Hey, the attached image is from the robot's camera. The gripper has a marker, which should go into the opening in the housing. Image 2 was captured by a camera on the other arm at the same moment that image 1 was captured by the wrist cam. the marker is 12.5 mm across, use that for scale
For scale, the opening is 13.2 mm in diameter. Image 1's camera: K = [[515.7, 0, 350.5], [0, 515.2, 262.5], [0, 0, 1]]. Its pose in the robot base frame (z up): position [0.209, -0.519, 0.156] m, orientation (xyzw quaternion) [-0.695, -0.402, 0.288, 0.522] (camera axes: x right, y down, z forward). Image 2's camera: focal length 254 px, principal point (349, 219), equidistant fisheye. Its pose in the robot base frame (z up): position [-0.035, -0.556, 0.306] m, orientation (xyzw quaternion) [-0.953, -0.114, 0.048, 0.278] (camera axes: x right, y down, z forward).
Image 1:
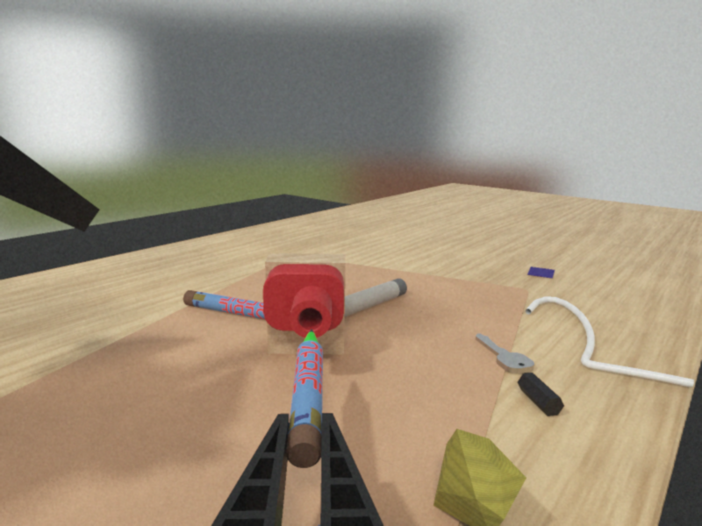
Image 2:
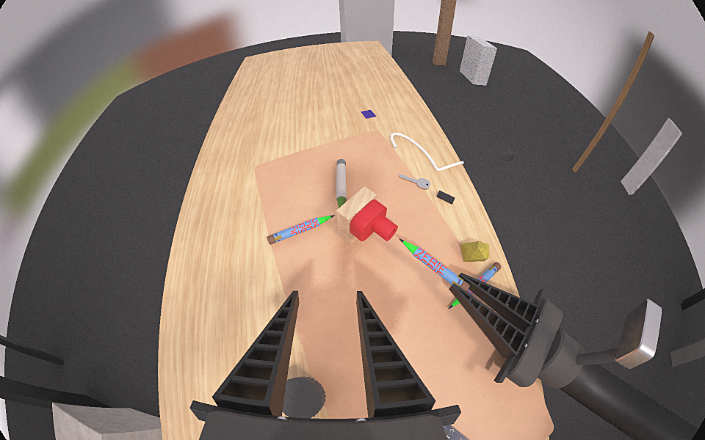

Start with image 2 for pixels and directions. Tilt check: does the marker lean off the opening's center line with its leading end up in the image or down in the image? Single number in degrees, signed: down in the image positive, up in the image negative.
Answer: 1

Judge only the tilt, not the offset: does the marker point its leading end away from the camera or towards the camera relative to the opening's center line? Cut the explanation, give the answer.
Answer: towards

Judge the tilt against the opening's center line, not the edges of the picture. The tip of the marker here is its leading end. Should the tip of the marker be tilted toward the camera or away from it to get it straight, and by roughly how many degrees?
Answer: Away from the camera, 2°

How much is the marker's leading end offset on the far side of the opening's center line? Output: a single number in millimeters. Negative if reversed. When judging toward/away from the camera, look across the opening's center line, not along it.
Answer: 1.9

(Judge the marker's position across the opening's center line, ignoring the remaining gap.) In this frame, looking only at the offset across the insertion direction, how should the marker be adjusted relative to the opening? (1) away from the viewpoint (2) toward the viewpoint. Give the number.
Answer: 2
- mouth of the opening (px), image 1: (310, 319)
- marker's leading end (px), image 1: (311, 330)
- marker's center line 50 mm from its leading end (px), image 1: (308, 378)
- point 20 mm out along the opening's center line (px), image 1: (308, 335)
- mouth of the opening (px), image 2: (392, 233)
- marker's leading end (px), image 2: (399, 238)
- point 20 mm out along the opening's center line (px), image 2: (405, 243)
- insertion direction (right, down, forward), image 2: [-0.72, -0.57, 0.39]
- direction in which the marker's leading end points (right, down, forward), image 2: [-0.74, -0.56, 0.36]
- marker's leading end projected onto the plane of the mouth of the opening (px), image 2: (392, 233)
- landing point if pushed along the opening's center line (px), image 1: (312, 322)
